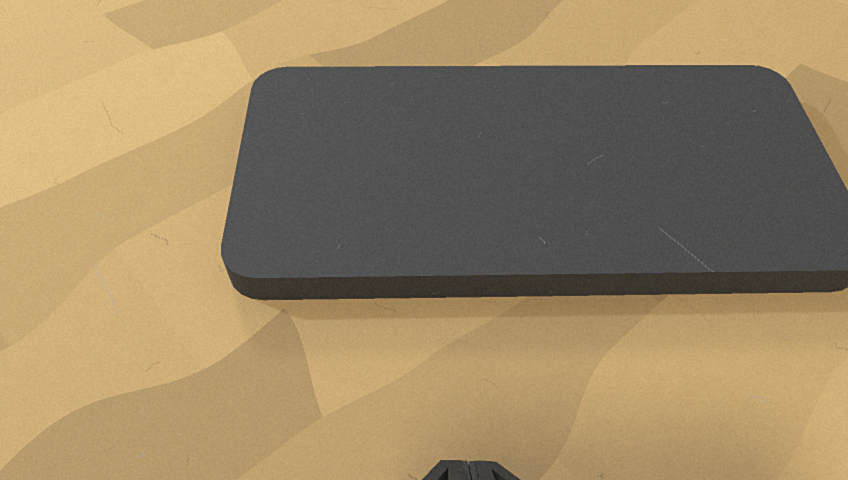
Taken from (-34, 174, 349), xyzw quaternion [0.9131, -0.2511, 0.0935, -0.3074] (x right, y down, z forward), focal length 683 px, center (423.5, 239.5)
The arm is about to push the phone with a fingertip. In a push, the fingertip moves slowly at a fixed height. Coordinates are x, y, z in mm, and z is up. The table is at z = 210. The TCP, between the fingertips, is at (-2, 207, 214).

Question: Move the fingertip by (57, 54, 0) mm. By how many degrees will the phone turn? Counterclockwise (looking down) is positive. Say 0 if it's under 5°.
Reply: 0
